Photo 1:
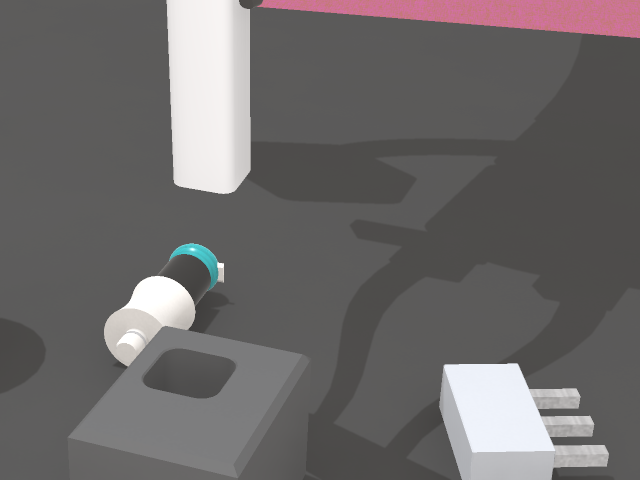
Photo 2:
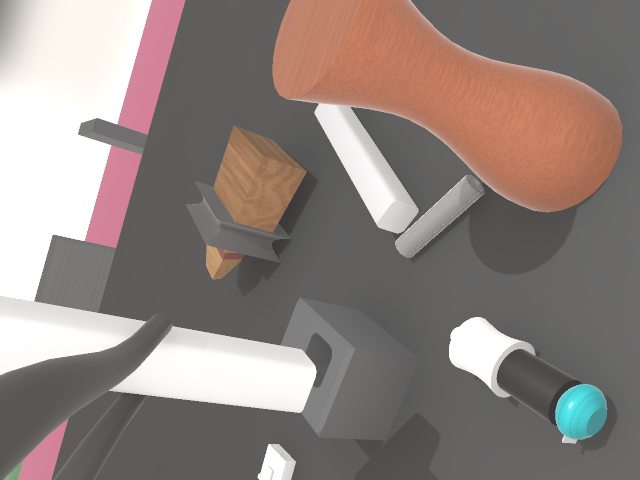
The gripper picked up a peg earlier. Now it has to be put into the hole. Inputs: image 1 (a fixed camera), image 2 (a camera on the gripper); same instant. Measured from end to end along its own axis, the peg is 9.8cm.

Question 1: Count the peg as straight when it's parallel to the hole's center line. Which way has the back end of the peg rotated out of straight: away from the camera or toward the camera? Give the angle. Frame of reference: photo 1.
Toward the camera, 4.3°
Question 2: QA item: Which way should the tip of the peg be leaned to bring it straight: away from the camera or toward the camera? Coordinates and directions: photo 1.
The tip should be leaned 4.3° toward the camera.
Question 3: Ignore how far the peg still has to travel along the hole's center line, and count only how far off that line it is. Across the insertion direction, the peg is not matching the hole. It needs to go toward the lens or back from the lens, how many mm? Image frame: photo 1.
Toward the lens, 38 mm.
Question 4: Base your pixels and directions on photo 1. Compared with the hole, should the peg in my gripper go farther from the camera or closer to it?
It should go closer to the camera.
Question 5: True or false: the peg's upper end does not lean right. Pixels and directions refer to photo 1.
true
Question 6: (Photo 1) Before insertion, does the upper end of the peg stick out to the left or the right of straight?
left
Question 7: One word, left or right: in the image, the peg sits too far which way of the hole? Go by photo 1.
right
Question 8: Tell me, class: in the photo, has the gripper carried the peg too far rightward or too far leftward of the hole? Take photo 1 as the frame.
It has carried it too far rightward.
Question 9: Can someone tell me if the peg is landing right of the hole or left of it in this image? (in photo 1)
It's landing right of it.
